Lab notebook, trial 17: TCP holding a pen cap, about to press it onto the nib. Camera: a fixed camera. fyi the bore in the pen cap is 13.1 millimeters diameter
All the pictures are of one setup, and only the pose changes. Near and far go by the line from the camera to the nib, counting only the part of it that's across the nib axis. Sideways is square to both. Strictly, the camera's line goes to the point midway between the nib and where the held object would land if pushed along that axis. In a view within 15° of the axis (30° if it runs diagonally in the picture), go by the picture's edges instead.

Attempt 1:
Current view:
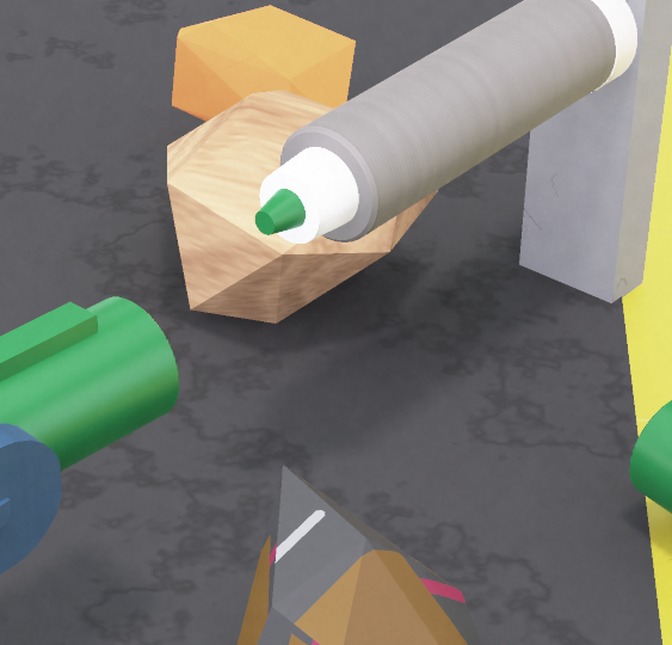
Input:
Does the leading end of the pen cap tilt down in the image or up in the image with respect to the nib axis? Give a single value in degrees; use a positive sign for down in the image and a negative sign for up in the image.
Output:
+4
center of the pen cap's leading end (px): [136, 356]
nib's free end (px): [264, 223]
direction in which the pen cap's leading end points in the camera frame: [0.76, -0.38, 0.53]

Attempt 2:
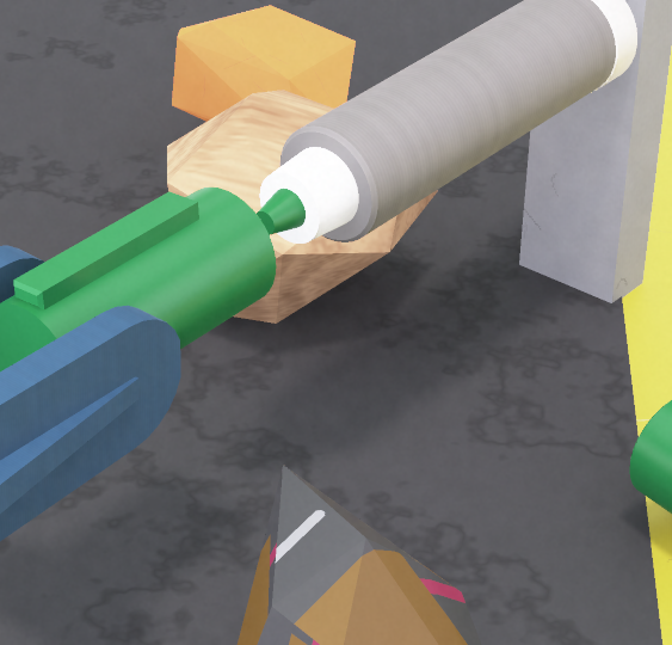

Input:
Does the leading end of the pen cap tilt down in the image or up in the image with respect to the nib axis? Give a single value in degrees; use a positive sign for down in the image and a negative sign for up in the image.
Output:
0
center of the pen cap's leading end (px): [229, 244]
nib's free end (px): [264, 223]
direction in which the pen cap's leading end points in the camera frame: [0.70, -0.42, 0.58]

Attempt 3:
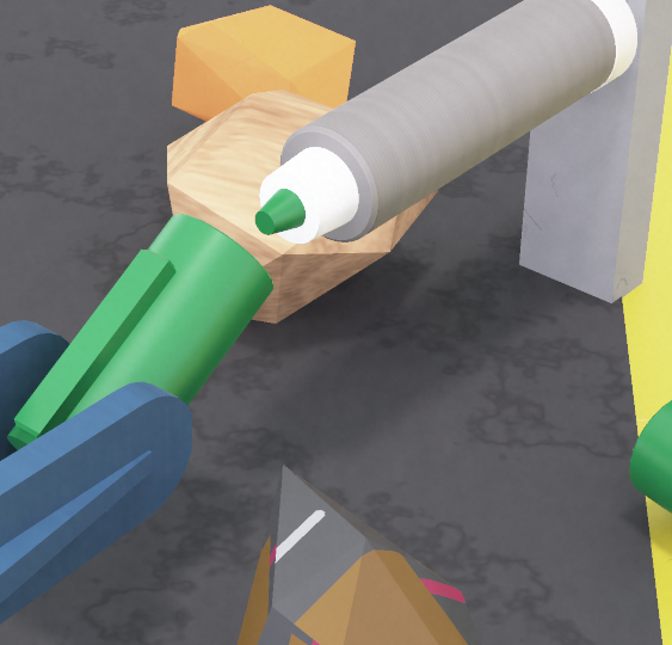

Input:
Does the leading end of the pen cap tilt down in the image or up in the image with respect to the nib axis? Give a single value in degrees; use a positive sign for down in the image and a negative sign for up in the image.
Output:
-22
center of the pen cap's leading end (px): [223, 251]
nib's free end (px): [264, 223]
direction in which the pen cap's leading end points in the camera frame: [0.59, -0.78, 0.19]

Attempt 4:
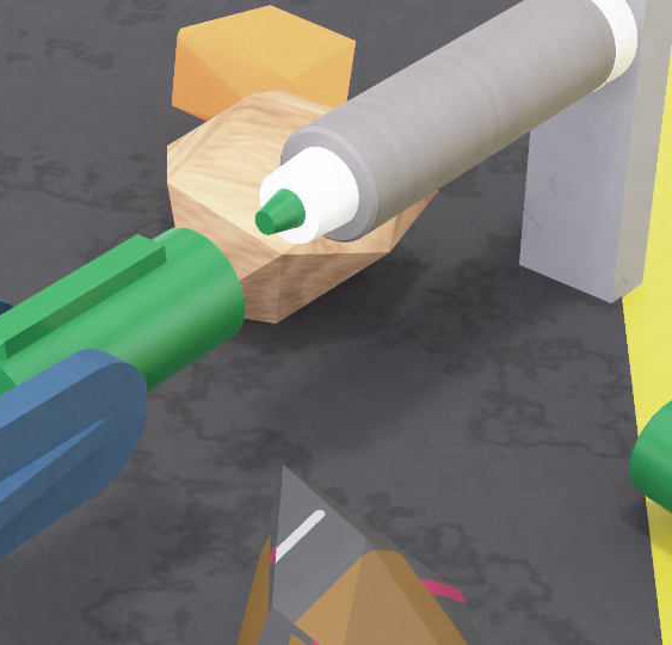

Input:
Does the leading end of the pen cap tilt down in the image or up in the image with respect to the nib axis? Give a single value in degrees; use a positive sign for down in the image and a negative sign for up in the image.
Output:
0
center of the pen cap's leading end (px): [200, 283]
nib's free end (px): [264, 223]
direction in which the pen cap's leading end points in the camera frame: [0.72, -0.44, 0.54]

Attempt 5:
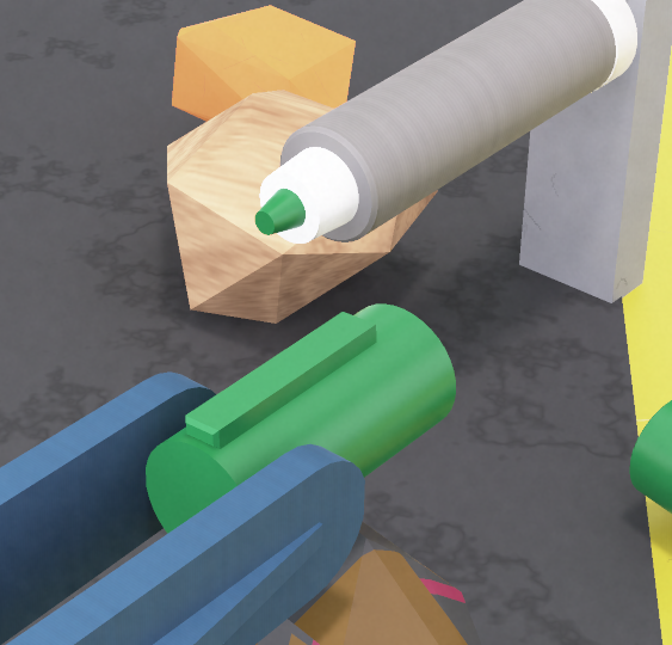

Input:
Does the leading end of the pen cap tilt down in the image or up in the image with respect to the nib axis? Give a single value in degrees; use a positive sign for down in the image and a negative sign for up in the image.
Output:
0
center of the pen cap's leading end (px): [402, 364]
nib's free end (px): [264, 223]
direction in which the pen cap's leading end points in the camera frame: [0.70, -0.42, 0.58]

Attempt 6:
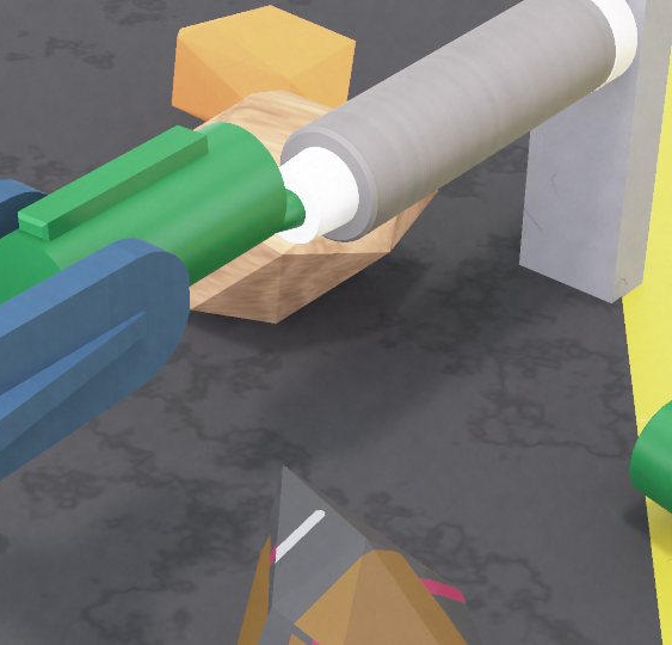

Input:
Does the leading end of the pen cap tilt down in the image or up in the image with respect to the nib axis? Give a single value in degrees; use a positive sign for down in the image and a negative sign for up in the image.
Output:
0
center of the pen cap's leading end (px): [239, 181]
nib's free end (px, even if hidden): [264, 223]
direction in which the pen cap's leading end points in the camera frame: [0.70, -0.42, 0.58]
